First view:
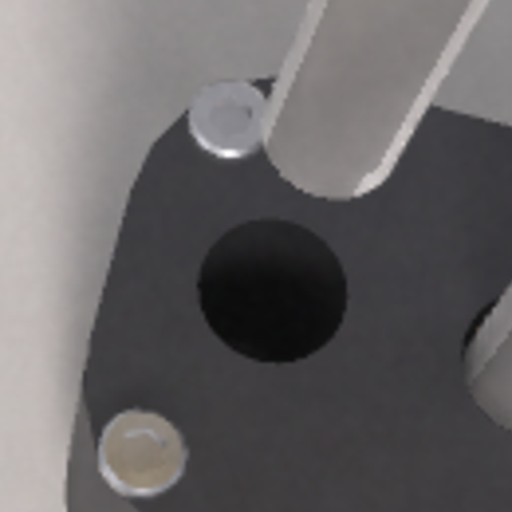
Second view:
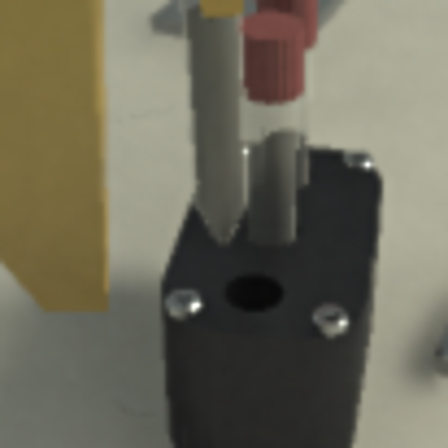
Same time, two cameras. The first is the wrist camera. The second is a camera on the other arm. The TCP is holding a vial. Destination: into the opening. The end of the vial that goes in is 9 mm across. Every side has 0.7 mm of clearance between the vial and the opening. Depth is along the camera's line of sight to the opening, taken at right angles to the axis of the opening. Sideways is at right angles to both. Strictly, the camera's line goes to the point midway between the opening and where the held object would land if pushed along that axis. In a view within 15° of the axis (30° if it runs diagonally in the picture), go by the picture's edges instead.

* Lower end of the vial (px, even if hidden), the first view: [310, 174]
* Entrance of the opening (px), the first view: [272, 290]
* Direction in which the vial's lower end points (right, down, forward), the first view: [-0.02, 0.40, 0.91]
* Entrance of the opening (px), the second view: [254, 292]
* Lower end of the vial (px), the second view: [222, 240]
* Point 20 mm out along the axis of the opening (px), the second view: [253, 195]
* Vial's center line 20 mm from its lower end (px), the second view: [218, 135]
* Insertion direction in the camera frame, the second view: [0.08, 0.76, 0.64]
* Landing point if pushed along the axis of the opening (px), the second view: [223, 288]
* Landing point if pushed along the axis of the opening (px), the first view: [292, 220]
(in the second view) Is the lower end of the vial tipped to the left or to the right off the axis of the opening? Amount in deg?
1° right
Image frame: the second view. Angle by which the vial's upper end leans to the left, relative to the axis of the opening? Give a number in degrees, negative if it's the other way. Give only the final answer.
1
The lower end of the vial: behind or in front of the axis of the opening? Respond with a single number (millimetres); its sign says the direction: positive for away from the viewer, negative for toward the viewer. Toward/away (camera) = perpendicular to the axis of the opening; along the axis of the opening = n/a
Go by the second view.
1
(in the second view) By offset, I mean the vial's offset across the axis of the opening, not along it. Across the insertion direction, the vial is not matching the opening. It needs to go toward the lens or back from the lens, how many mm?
Toward the lens, 1 mm.
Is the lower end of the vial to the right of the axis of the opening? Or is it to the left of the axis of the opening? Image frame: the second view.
Left
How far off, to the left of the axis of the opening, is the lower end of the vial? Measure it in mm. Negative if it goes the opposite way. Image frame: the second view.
5
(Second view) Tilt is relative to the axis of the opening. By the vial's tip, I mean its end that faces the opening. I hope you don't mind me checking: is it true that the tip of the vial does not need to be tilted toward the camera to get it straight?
Yes
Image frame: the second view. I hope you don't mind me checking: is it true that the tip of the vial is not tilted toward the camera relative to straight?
No
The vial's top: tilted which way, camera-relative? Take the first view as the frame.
Away from the camera.
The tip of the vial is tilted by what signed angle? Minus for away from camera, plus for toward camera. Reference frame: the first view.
+2°
